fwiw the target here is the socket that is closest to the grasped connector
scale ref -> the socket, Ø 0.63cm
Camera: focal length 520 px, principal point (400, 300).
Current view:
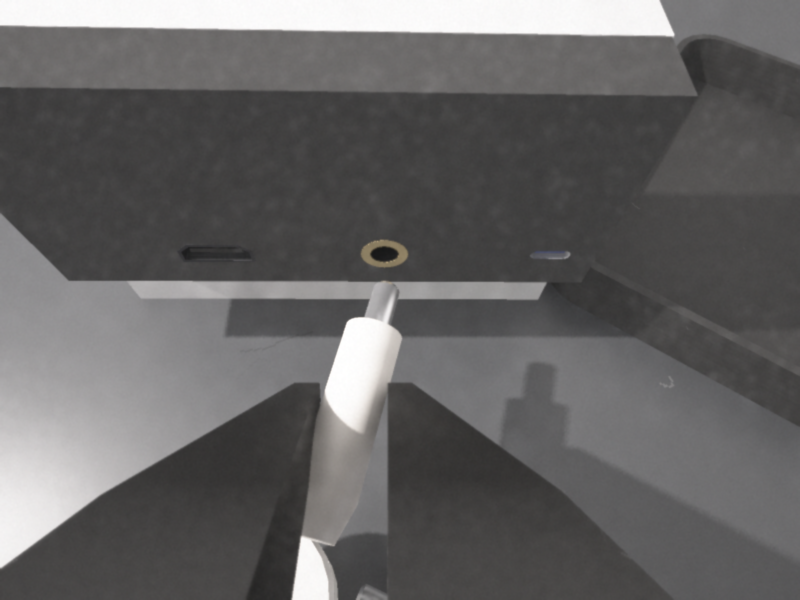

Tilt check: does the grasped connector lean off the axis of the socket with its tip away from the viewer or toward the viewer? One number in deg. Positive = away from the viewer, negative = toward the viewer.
-1

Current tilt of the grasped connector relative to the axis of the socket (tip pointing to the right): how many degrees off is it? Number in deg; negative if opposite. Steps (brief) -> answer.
Tip at (387, 286)
30 mm back along its center line: (347, 423)
If it were straight, that would be at (387, 428)
The difference has a component of 40.8 px to the left
At about 5.51 px/mm, that's 40.8 / 5.51 = 7.4 mm
Its back end leans asin(7.4 / 30) = 14° that way, so its tip points to the right
Answer: +14
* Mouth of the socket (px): (384, 254)
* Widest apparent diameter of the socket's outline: 29 px
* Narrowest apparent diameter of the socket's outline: 16 px
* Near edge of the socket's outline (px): (384, 245)
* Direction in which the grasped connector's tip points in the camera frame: [0.24, -0.85, 0.48]

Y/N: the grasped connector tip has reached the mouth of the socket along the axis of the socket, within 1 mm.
No
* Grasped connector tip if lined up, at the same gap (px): (384, 286)
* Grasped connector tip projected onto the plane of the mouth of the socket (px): (387, 254)
